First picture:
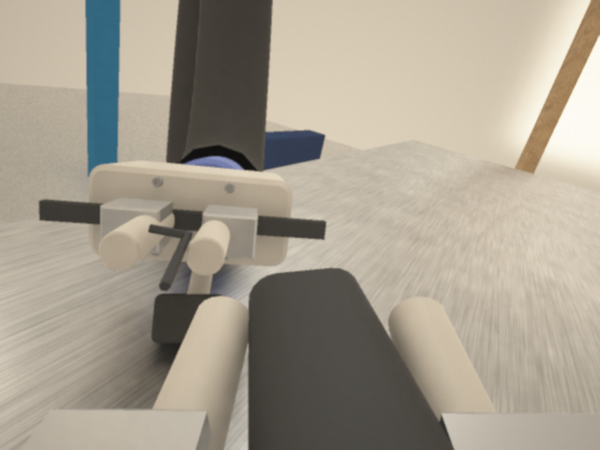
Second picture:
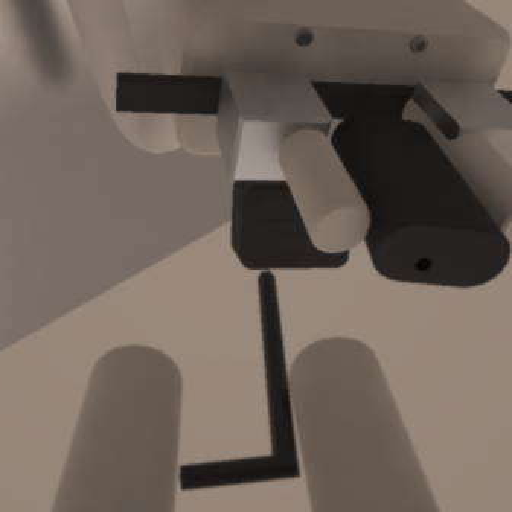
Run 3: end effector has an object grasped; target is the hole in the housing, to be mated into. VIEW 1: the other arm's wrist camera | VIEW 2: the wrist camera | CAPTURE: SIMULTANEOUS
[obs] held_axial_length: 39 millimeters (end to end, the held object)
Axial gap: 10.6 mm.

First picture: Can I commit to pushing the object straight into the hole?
No. Roll the object 17.1 degrees clockwise, as seen from its tail end. Shift the object 32.0 mm to the right and 8.1 mm nearer to the camera. Then push it straight in.
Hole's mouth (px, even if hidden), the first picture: (291, 289)
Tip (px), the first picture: (164, 286)
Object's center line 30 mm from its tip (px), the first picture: (183, 243)
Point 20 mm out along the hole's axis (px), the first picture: (284, 256)
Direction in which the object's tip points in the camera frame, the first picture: [0.14, 0.32, -0.93]
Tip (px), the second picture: (266, 276)
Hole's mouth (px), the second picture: (423, 264)
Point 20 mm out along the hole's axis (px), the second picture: (458, 335)
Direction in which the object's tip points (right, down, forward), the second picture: [-0.01, -0.51, 0.86]
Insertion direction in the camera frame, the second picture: [-0.01, -0.51, 0.86]
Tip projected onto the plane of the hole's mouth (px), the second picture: (262, 242)
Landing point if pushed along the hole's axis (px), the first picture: (154, 308)
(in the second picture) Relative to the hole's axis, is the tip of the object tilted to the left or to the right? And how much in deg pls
0.0 degrees
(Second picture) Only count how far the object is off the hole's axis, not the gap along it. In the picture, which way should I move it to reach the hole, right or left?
right
